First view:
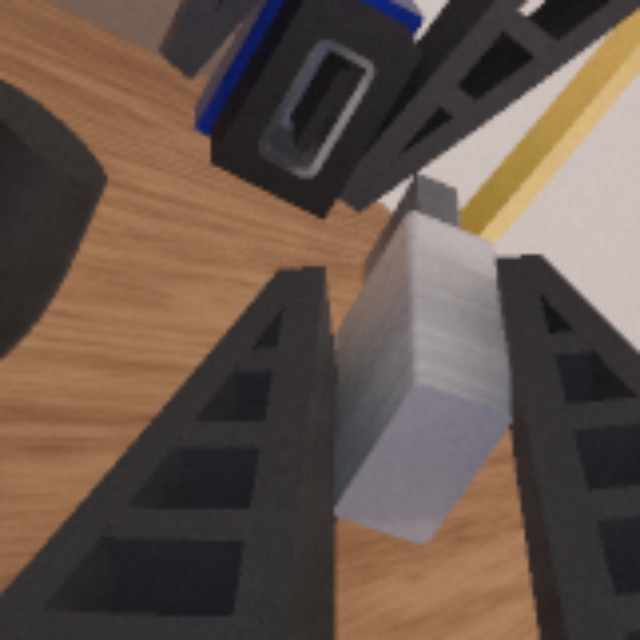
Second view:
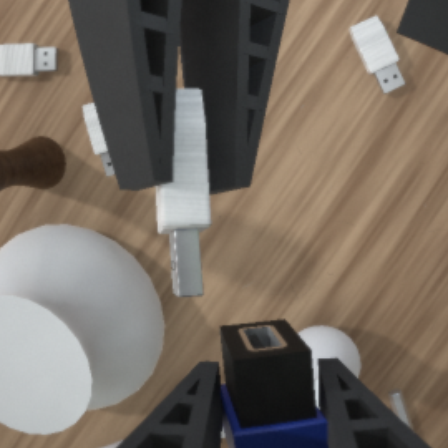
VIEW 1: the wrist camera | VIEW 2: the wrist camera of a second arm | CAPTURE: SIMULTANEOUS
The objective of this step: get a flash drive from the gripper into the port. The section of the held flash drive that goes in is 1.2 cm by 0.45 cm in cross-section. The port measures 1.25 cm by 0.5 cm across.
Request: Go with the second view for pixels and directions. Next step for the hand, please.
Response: Swing the flash drive's back end 10° nearer to the camera, pivoting on its tip. Turn it 4° clockwise, as seen from its back end. Move the flash drive 13 mm to the right and 3 mm nearer to the camera. Then push it straight in.
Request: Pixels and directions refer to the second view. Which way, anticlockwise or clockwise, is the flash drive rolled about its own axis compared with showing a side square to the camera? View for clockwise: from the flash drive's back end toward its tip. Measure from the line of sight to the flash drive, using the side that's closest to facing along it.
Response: Anticlockwise
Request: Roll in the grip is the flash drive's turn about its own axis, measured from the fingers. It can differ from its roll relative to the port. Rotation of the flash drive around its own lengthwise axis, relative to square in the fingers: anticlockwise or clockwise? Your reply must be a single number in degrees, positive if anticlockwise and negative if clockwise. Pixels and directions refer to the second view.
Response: -30
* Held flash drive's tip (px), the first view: [409, 227]
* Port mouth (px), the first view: [315, 109]
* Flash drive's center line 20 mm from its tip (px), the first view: [414, 341]
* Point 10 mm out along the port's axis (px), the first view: [321, 139]
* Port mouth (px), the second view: [261, 337]
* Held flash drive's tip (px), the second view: [187, 295]
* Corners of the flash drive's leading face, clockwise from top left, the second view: [173, 294], [196, 293], [204, 295], [178, 297]
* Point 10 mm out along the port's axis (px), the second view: [257, 285]
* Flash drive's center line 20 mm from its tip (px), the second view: [180, 188]
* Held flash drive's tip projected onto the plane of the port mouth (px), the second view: [192, 336]
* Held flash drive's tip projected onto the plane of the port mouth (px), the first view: [399, 198]
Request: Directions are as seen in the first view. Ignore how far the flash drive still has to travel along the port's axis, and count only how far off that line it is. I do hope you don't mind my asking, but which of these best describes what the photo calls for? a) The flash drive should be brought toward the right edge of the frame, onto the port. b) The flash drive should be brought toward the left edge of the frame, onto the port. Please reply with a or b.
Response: b
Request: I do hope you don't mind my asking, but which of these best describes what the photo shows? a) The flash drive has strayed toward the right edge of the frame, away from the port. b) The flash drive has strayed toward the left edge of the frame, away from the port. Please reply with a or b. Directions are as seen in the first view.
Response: a
